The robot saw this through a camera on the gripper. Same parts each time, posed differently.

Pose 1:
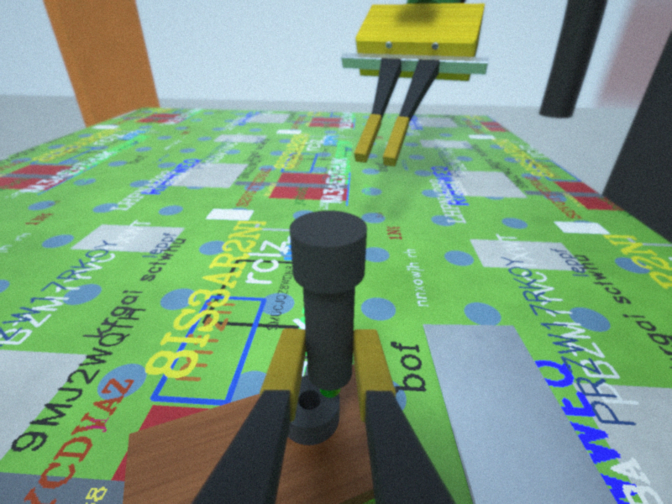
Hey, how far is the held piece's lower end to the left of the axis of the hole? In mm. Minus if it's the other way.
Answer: -7.4
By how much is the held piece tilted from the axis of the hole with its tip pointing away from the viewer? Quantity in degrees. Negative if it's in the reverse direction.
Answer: 0
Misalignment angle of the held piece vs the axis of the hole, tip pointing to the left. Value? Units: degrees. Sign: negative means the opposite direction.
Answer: -1
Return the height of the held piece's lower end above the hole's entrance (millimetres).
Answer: 6.0 mm

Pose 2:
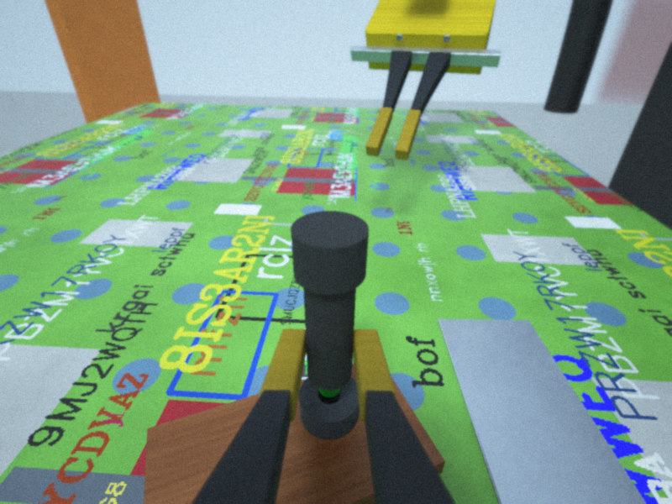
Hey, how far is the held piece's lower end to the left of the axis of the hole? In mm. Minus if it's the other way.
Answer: 0.0
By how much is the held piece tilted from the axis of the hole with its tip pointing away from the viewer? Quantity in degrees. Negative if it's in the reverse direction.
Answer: 0
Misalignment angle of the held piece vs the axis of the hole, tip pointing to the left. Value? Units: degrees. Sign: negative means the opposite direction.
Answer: 0
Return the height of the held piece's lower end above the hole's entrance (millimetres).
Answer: 2.8 mm

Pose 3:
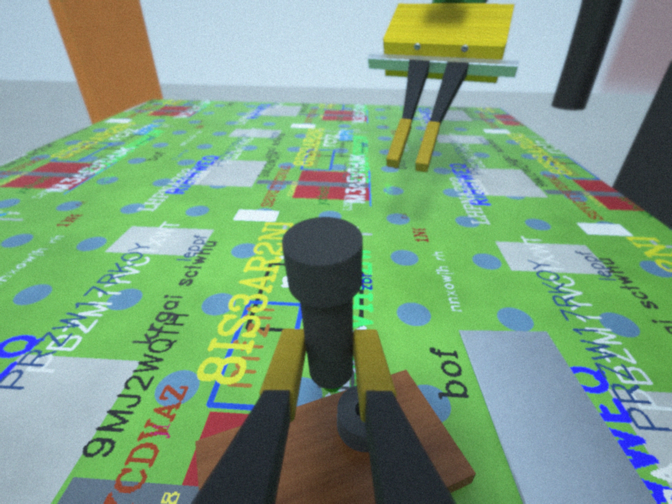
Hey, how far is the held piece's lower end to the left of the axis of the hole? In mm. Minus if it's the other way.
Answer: +12.9
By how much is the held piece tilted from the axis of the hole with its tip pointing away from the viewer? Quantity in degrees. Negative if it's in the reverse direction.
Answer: +5
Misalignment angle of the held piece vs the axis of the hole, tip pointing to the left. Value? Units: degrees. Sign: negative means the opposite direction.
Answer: -2
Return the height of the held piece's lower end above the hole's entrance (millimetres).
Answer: 14.8 mm

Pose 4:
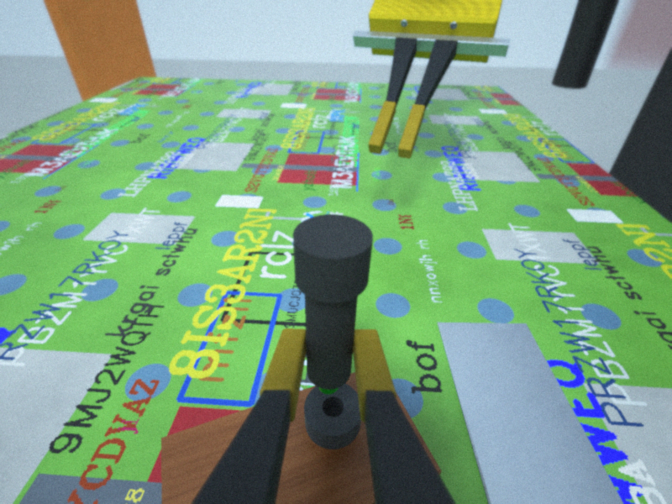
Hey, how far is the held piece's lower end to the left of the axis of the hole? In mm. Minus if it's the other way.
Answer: +1.7
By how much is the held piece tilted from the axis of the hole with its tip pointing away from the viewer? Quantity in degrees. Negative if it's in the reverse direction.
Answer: -1
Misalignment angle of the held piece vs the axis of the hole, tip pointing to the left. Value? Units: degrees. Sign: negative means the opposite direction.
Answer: +1
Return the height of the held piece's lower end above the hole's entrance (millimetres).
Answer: 12.6 mm

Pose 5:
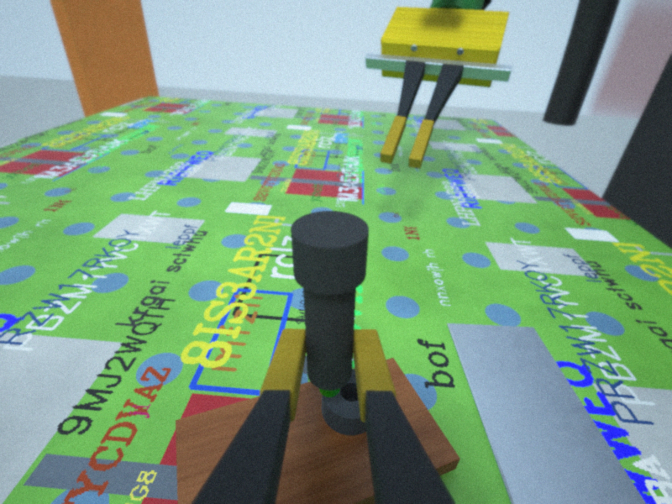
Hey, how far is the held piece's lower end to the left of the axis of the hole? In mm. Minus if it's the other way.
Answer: +8.0
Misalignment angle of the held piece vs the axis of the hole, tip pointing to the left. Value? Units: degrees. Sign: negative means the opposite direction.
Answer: -2
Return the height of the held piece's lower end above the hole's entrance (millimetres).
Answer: 7.7 mm

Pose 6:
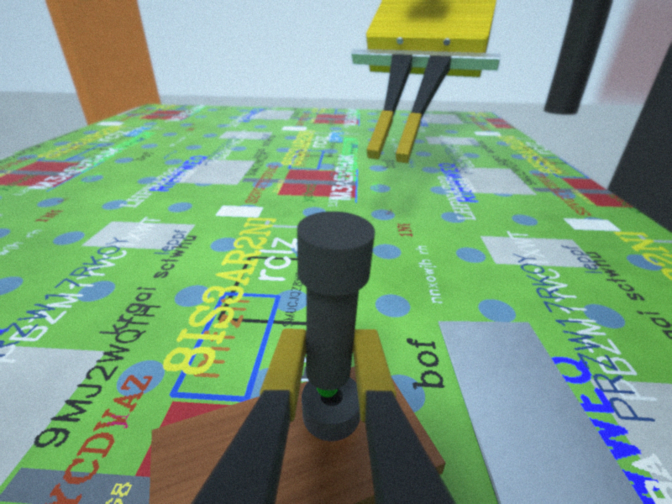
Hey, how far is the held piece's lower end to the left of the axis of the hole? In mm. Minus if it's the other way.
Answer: +1.6
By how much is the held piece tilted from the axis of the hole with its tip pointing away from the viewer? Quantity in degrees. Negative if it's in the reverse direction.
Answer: 0
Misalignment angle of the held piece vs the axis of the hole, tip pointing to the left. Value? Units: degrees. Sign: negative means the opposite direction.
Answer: +2
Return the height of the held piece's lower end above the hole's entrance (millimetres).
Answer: 5.0 mm

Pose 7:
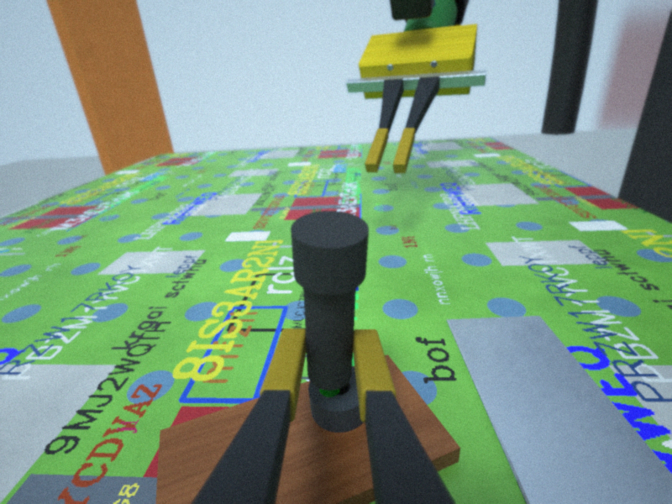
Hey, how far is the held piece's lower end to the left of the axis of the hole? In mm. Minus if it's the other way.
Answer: +3.3
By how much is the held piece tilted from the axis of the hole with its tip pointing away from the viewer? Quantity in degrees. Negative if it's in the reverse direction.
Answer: +7
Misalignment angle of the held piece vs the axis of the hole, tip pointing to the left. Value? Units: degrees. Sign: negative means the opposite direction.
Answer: +4
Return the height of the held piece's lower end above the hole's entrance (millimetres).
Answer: 0.6 mm

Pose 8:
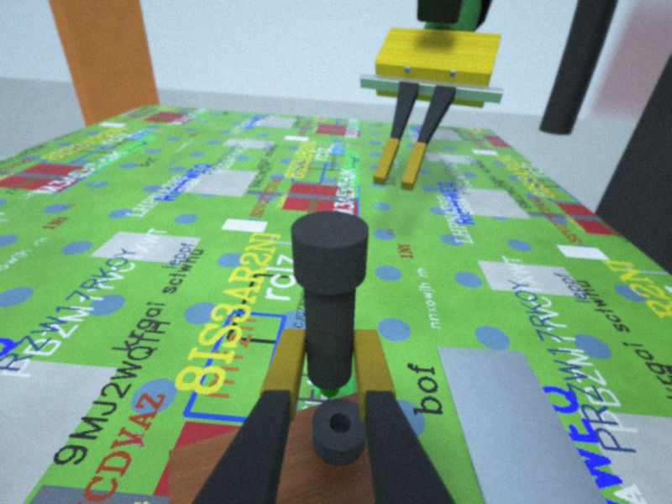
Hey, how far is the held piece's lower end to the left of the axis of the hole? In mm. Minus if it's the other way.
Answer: +5.0
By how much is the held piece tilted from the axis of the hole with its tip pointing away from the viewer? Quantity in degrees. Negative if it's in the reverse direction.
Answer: 0
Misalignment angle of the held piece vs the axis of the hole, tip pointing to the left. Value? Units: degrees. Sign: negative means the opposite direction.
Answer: -3
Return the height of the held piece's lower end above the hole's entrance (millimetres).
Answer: 21.2 mm
